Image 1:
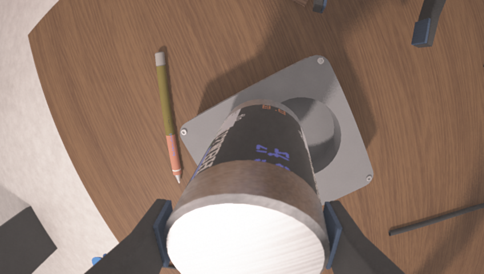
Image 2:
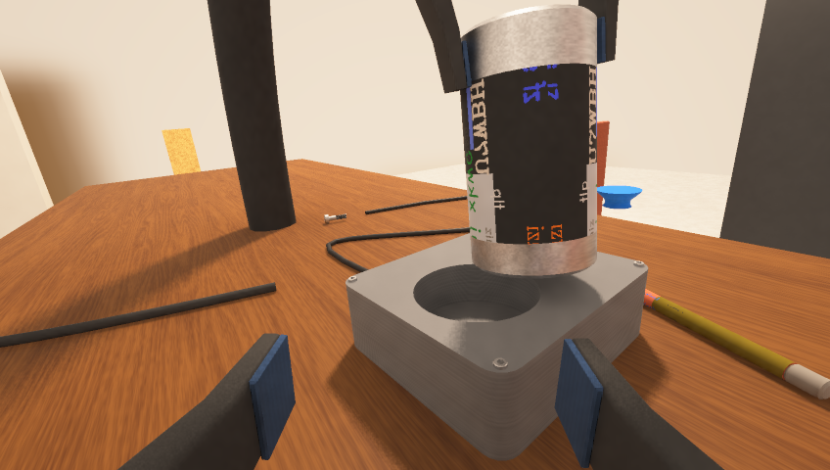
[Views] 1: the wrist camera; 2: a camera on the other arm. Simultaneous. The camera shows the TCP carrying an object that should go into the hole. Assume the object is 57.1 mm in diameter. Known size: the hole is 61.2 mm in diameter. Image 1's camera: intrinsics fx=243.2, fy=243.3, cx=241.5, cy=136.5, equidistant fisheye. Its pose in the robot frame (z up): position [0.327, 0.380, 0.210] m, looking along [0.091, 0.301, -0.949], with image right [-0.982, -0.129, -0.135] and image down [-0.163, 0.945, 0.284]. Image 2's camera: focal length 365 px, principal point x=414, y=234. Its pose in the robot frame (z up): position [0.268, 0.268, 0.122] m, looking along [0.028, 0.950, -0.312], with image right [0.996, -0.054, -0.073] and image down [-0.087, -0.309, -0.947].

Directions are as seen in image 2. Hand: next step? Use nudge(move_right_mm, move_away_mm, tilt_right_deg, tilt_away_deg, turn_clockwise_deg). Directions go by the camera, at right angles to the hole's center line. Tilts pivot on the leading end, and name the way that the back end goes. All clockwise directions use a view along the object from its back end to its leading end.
nudge(-26.7, -8.8, 3, -6, 0)
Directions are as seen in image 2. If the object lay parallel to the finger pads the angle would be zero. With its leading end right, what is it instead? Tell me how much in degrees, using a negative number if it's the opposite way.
-6
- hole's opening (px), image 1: x=301, y=138
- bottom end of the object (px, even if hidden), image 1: x=262, y=138
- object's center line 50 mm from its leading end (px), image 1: x=256, y=178
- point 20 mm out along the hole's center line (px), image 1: x=303, y=147
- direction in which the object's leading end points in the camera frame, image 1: [0.13, -0.40, 0.91]
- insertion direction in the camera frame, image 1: [0.13, -0.28, 0.95]
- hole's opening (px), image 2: x=475, y=288
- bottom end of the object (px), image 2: x=531, y=260
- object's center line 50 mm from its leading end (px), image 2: x=527, y=155
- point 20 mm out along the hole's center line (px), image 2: x=474, y=250
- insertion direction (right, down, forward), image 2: [0.07, 0.95, 0.31]
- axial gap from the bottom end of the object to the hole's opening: 12 mm
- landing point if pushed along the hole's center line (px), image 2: x=530, y=282
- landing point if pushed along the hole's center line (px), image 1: x=263, y=134
